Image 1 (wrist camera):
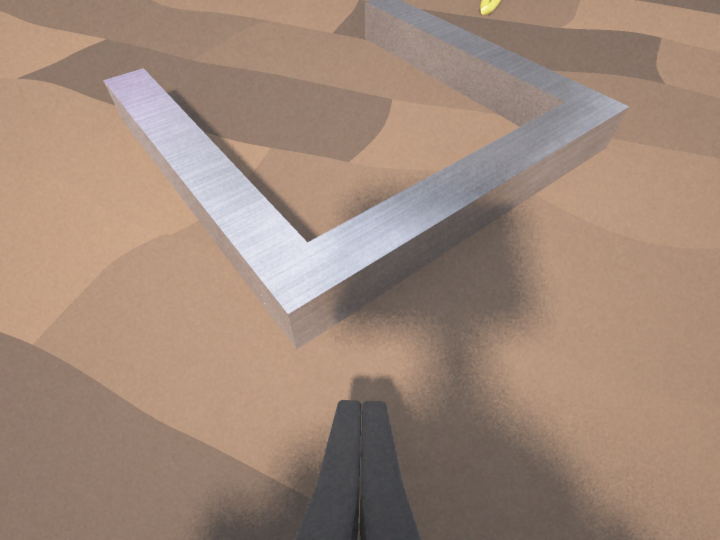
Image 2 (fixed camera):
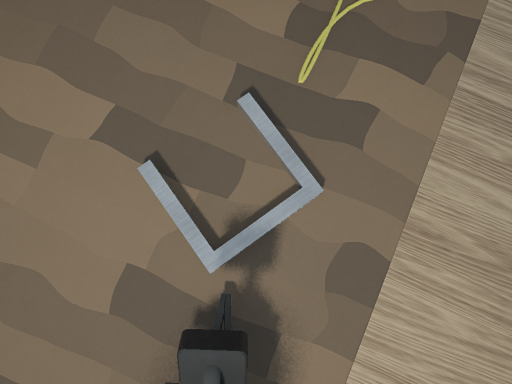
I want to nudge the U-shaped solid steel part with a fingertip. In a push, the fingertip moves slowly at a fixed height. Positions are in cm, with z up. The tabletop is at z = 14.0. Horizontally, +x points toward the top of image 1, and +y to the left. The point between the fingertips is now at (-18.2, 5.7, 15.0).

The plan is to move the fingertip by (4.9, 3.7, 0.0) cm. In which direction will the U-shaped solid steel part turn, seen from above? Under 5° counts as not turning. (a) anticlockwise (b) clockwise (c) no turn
b

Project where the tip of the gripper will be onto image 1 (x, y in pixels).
(234, 256)
